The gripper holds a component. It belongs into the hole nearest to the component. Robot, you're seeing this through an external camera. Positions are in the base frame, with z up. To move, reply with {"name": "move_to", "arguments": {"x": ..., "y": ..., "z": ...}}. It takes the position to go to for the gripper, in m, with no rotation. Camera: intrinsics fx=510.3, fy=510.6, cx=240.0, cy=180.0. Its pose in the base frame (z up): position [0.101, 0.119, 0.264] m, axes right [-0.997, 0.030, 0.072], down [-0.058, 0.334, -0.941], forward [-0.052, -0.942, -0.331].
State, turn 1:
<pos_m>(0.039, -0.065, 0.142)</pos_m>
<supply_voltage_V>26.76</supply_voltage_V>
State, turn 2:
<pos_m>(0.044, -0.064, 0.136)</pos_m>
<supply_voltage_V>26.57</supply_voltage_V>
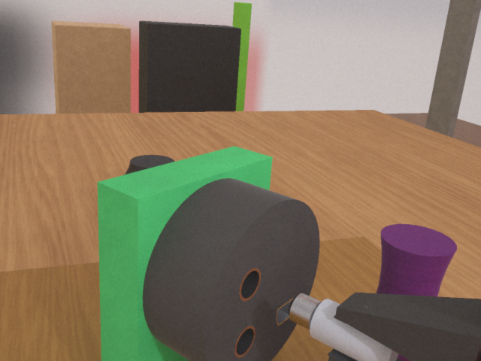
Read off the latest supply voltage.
26.57 V
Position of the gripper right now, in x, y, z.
(0.044, -0.064, 0.136)
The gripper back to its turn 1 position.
{"name": "move_to", "arguments": {"x": 0.039, "y": -0.065, "z": 0.142}}
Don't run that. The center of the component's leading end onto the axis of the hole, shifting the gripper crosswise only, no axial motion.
{"name": "move_to", "arguments": {"x": 0.044, "y": -0.064, "z": 0.136}}
